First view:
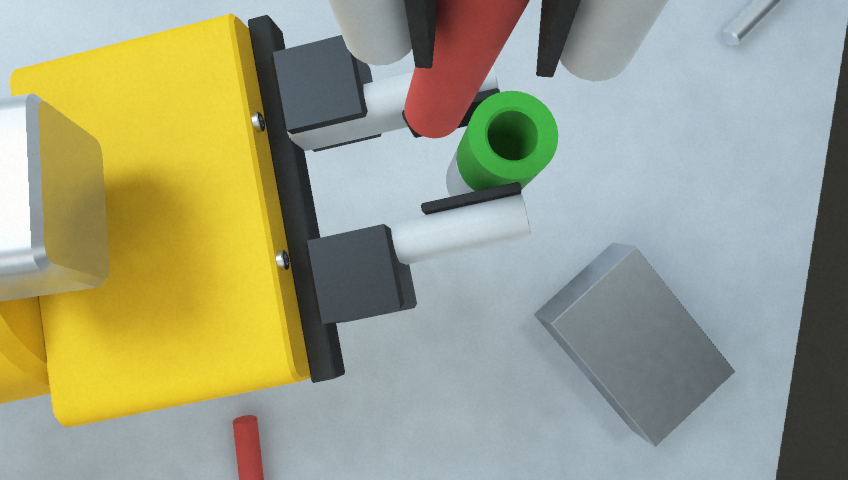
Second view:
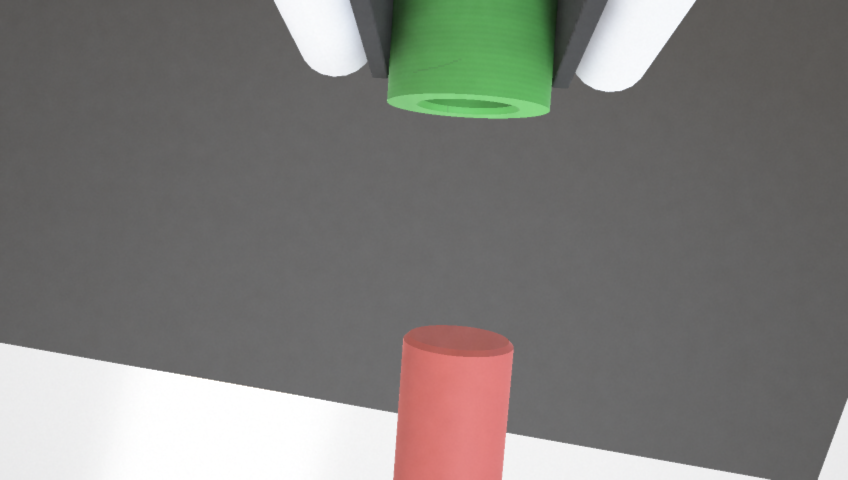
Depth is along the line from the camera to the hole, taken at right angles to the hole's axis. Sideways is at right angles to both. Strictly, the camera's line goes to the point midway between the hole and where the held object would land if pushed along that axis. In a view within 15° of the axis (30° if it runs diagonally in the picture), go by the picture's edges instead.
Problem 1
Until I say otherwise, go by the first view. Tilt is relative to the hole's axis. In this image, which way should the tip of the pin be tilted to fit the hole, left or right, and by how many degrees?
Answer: Right, 2 degrees

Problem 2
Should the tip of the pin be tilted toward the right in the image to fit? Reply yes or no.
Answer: yes

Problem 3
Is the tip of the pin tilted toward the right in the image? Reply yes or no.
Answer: no

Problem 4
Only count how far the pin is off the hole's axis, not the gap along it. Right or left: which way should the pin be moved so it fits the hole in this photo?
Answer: right

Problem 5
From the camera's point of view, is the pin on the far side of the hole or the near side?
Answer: The near side

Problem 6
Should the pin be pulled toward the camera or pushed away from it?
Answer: pushed
